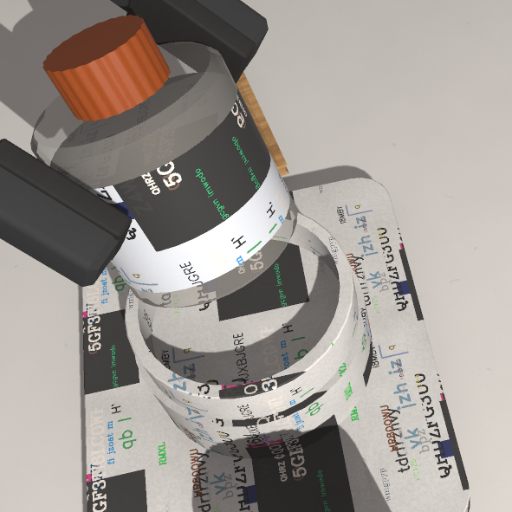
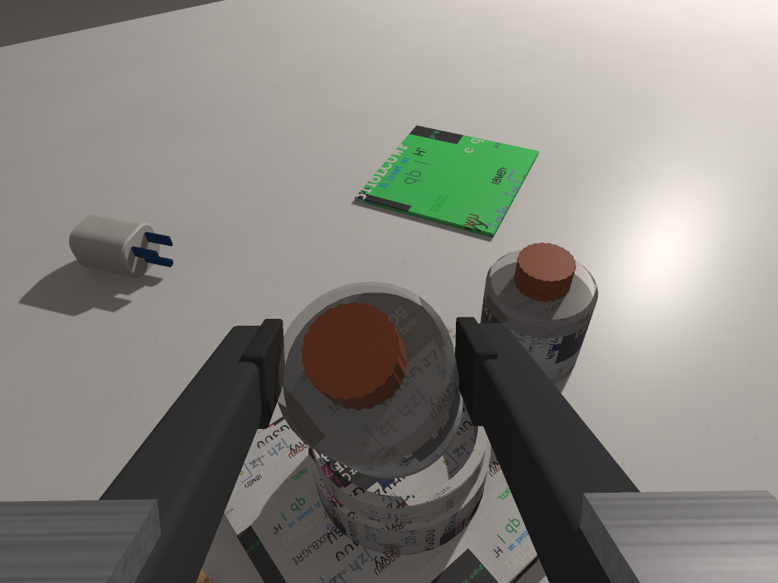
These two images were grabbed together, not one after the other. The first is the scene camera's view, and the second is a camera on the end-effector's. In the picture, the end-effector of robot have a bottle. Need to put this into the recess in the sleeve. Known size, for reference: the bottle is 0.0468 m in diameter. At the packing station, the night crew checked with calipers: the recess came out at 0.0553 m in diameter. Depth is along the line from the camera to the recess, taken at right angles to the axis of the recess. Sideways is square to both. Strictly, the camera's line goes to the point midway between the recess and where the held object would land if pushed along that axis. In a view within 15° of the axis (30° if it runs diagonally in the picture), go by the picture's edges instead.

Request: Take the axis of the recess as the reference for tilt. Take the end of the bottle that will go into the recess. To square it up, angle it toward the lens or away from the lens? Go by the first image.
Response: Away from the lens

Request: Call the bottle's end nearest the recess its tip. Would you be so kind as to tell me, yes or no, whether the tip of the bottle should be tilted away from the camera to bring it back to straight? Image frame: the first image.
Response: Yes

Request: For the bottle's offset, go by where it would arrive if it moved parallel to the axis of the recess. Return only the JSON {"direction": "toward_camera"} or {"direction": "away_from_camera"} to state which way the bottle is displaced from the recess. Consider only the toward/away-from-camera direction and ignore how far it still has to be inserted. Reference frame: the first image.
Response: {"direction": "away_from_camera"}

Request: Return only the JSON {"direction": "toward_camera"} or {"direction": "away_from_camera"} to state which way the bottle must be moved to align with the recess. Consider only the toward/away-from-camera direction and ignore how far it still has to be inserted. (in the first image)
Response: {"direction": "toward_camera"}

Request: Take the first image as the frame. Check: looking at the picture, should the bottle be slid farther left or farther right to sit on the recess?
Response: Farther right

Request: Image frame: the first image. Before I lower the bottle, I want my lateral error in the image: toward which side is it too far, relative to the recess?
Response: The left.

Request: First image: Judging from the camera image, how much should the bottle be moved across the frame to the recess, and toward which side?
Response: 0.8 mm toward the right

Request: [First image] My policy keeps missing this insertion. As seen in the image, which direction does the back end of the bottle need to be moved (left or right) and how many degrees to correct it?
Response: Right, 6 degrees

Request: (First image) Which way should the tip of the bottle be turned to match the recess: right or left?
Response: Left

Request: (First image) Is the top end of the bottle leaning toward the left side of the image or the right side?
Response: Left side
